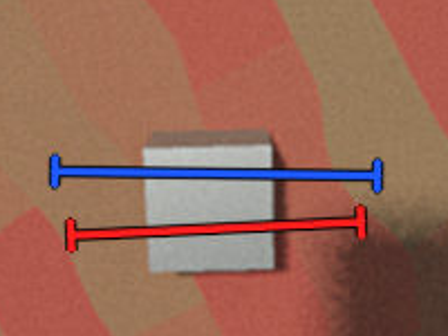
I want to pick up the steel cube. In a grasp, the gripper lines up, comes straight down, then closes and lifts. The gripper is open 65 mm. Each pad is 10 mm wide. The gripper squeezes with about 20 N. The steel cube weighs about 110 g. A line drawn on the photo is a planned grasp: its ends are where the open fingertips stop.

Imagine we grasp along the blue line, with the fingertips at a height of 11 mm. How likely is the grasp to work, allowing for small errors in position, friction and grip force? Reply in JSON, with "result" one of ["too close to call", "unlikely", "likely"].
{"result": "likely"}
